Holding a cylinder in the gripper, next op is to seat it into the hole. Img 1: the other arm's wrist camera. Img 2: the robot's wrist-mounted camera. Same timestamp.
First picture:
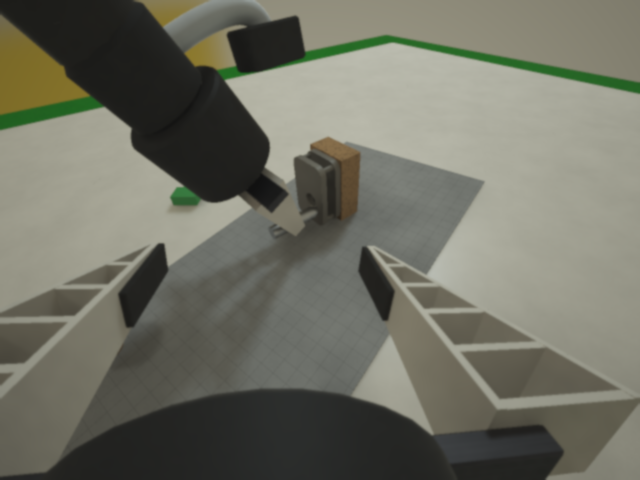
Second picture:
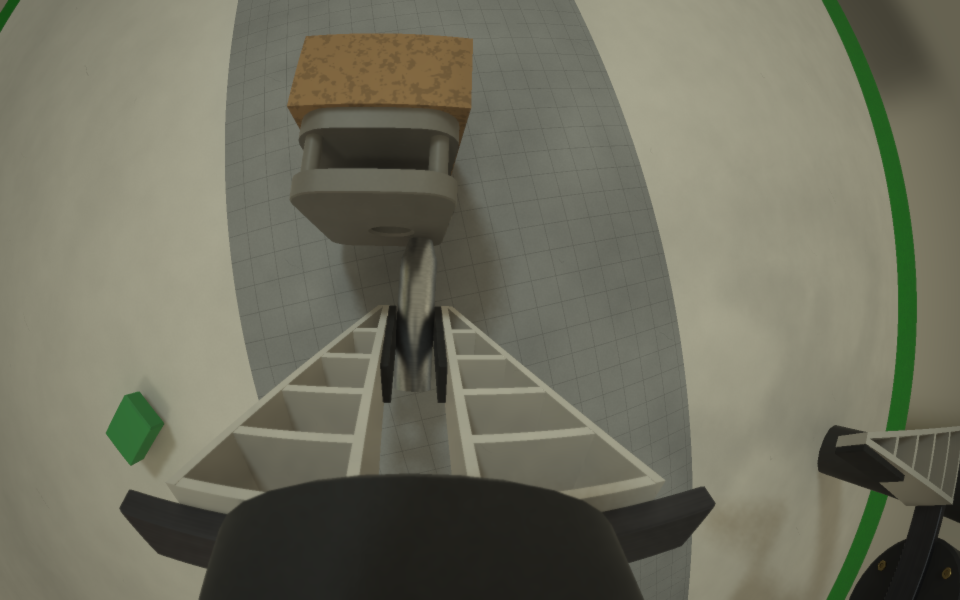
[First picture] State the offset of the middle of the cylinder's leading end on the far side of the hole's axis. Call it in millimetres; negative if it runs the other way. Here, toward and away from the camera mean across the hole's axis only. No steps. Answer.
-3.3
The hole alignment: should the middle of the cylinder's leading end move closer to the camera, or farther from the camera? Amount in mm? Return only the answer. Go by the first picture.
Farther, 3.3 mm
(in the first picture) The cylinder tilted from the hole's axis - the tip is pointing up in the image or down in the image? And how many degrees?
Down, 1.1°
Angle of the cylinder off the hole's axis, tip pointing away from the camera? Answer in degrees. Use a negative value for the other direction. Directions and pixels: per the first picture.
-2.2
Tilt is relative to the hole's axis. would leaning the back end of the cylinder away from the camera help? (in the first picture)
no
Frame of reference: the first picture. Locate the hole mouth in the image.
(310, 200)
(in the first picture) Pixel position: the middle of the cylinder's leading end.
(316, 210)
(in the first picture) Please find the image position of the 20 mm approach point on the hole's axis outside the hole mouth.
(295, 208)
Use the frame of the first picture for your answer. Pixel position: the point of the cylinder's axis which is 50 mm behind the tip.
(274, 231)
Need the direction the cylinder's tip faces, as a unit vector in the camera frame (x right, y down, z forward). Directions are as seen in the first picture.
[0.79, -0.46, 0.40]
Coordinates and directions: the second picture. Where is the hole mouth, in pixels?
(391, 231)
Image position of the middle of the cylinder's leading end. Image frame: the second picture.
(420, 239)
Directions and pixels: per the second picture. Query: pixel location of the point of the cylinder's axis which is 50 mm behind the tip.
(412, 378)
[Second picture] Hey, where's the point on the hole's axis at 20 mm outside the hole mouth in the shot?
(389, 289)
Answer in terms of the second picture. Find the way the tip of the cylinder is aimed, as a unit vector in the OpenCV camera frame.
[0.05, -1.00, 0.04]
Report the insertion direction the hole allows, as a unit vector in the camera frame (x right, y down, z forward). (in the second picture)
[0.01, -1.00, 0.04]
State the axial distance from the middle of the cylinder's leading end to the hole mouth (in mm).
1.3 mm
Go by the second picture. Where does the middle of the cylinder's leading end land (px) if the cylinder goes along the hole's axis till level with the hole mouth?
(420, 236)
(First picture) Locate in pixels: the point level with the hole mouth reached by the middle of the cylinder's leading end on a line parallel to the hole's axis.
(317, 209)
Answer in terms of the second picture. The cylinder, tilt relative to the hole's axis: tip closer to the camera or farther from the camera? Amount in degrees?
Closer, 0.8°
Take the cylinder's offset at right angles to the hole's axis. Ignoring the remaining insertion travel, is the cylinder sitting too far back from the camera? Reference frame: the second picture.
Yes.
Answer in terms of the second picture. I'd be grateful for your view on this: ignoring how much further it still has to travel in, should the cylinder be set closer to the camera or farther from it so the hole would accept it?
closer
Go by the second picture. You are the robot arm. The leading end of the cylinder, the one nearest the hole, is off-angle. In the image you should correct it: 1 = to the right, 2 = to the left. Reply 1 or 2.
2
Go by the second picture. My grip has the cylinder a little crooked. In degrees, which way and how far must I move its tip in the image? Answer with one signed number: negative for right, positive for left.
2.3°
